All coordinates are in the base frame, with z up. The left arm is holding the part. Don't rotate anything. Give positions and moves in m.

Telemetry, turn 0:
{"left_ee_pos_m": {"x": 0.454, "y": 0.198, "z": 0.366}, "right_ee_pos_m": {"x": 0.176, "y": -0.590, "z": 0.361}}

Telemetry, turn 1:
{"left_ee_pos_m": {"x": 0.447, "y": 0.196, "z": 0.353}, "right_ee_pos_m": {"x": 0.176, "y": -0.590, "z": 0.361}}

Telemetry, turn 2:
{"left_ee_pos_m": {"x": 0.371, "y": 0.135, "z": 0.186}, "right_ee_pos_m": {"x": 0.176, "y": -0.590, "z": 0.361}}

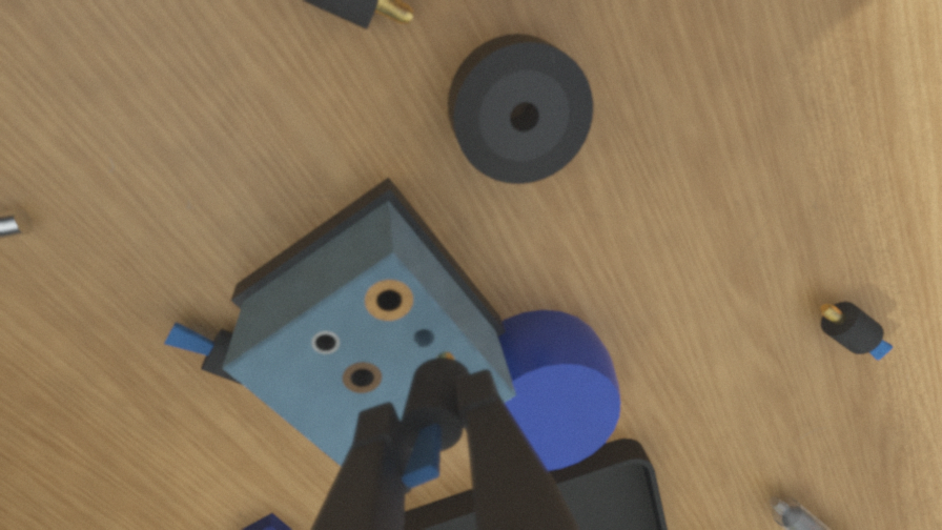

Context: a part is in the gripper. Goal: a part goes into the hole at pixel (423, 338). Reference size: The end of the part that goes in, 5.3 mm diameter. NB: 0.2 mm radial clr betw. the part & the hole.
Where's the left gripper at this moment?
{"x": 0.371, "y": 0.135, "z": 0.186}
